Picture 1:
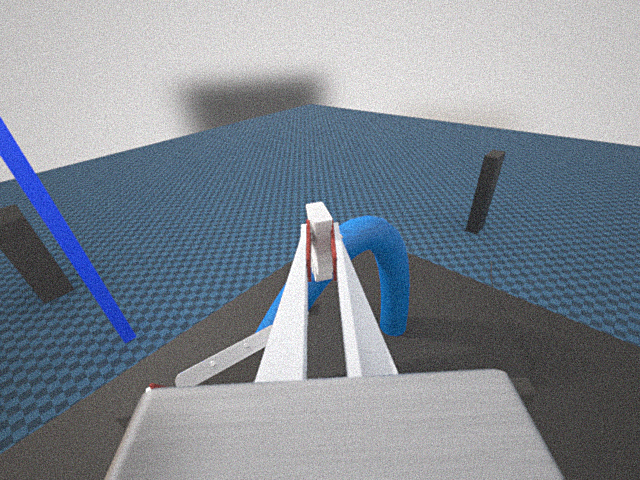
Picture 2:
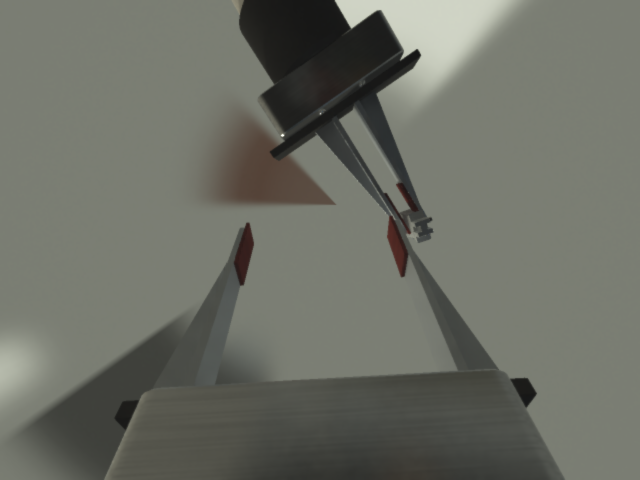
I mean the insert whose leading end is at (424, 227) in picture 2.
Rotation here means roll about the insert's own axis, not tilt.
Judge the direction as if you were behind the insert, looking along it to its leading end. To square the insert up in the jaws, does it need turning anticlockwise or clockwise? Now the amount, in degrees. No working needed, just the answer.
Clockwise, 13°
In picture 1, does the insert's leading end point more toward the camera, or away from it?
Away
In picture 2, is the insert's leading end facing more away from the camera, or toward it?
Toward
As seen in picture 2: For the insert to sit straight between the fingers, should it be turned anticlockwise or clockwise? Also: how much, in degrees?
Anticlockwise, 13°
